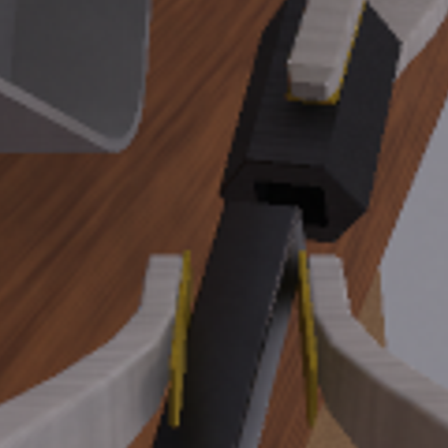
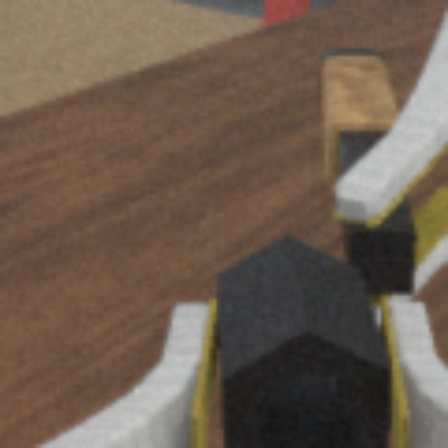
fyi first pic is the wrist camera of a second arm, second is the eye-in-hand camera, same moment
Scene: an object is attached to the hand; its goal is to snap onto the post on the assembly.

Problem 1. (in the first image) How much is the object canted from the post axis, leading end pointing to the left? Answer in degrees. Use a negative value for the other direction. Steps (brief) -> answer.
Leading end at [291, 204]
10 mm back along its center line: [305, 146]
If it were straight, that would be at [305, 150]
The difference has a component of 1.3 px to the left
At about 7.01 px/mm, that's 1.3 / 7.01 = 0.2 mm
Its rear end leans asin(0.2 / 10) = 1° that way, so its leading end points to the right
Final answer: -1

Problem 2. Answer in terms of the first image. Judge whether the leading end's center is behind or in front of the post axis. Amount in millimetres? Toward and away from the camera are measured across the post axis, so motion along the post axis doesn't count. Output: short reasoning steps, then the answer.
The first image: leading end at [291, 204], post at [265, 227]
The second image: leading end at [288, 309], post at [382, 263]
Let g be the gap along the axis, d the offset away from the first image's camera, and s the offset to the right in the first image
s ≈ 2.4 mm
In the first image it looks 4.0 mm out along the axis: 0.81 g - 0.58 d + 0.01 s = 4.0
In the second image it looks -13.0 mm across the axis (right is positive): -1.0 d - 0.07 s = -13.0
Solving: g = 14.1 mm, d = 12.8 mm
Final answer: behind, 12.8 mm

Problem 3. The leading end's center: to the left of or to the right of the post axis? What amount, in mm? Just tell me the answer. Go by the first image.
right, 2.4 mm

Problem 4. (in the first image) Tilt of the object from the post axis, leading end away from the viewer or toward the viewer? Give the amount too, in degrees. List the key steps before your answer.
Leading end at [291, 204]
10 mm back along its center line: [305, 146]
If it were straight, that would be at [305, 150]
The difference has a component of 3.2 px toward the viewer
At about 4.5 px/mm, that's 3.2 / 4.5 = 0.7 mm
Its rear end leans asin(0.7 / 10) = 4° that way, so its leading end points away from the viewer
Final answer: away, 4°
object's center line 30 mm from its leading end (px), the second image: [307, 417]
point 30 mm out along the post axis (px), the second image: [397, 354]
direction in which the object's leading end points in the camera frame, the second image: [-0.07, -0.44, 0.90]
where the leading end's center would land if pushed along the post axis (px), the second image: [289, 269]
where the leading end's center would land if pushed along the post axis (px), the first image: [269, 287]
